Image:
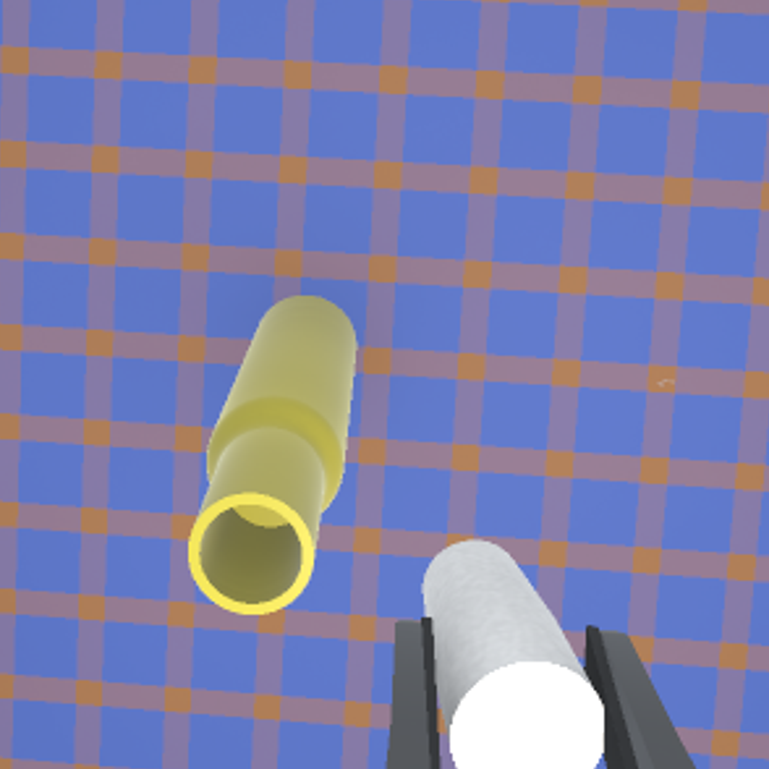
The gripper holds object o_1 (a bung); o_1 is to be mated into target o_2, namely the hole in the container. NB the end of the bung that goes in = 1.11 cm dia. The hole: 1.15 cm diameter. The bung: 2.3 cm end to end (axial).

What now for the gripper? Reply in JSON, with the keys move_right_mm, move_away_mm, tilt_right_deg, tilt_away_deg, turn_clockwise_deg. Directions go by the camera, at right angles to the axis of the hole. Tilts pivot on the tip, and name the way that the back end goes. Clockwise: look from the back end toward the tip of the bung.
{"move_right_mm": -22.2, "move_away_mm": 9.6, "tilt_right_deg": -8, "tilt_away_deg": -3, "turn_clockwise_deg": 0}
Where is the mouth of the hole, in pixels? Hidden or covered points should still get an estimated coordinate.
(250, 554)
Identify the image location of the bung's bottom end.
(471, 586)
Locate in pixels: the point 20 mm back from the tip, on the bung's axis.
(520, 712)
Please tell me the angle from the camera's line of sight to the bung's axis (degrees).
29 degrees
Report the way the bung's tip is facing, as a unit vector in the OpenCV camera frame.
[-0.06, -0.18, 0.98]
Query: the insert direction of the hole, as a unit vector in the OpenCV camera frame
[0.07, -0.12, 0.99]
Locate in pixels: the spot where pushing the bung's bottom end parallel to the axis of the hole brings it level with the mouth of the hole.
(458, 488)
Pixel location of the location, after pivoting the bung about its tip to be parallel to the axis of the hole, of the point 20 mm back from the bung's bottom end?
(487, 696)
